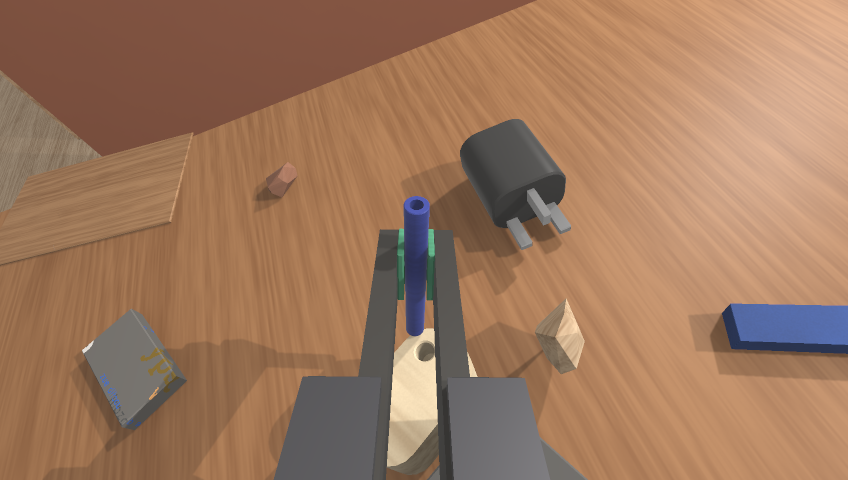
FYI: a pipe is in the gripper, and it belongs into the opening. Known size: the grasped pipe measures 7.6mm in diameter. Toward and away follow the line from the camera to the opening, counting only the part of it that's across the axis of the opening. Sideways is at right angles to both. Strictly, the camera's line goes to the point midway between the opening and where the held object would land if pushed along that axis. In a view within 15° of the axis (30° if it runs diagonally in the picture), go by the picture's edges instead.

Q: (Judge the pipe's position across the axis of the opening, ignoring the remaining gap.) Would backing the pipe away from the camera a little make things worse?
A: Yes

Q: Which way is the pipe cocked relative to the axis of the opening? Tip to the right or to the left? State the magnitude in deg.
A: Left, 15°

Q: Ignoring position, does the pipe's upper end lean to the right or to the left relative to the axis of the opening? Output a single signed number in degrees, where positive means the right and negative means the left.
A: 15
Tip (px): (414, 328)
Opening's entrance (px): (424, 351)
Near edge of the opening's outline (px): (429, 359)
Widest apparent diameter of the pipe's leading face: 18 px
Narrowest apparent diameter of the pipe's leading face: 16 px
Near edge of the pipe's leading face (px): (419, 335)
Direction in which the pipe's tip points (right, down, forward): [-0.03, 0.64, 0.77]
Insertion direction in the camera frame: [0.20, 0.54, 0.82]
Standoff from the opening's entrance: 2.4 mm
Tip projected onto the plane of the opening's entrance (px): (416, 330)
